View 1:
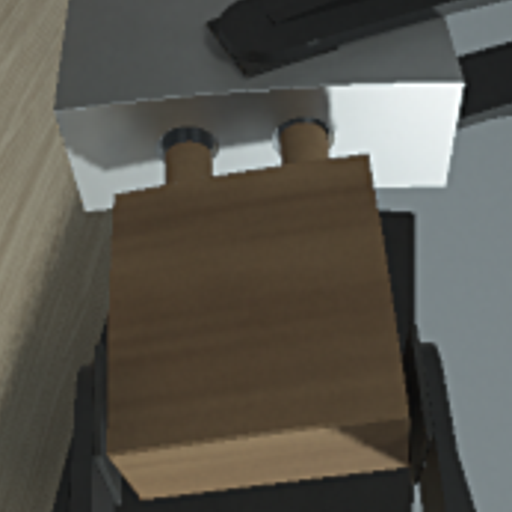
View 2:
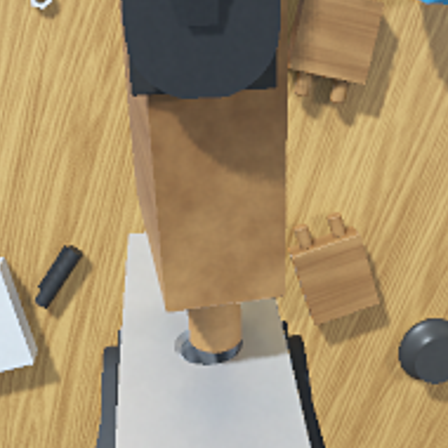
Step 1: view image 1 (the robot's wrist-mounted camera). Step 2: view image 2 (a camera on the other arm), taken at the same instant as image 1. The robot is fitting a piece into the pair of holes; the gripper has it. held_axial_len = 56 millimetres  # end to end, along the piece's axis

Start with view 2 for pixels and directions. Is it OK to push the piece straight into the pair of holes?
No. Turn the piece 7.2° clockwise, as seen from its rear end. Then slide it straight in.
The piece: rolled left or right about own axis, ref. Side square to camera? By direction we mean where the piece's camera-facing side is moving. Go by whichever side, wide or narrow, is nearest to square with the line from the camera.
Right
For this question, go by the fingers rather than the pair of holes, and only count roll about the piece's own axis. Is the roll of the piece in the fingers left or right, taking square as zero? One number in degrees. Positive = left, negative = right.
-8.4
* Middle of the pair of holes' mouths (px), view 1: x=245, y=143
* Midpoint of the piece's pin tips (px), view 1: x=245, y=146
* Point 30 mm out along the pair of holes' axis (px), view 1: x=254, y=293
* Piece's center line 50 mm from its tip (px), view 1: x=261, y=421
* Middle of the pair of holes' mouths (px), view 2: x=205, y=309
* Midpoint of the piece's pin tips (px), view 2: x=204, y=306
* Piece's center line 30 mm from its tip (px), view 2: x=194, y=129
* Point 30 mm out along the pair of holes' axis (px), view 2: x=195, y=132
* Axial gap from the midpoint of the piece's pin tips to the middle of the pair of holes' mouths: 0.5 mm
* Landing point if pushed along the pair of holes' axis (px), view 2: x=205, y=309
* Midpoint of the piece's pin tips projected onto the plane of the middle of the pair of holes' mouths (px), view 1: x=245, y=143
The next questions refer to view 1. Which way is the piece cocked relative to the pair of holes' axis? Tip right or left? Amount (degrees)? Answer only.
0.0°
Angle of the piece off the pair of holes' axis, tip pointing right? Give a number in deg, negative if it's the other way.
0.0
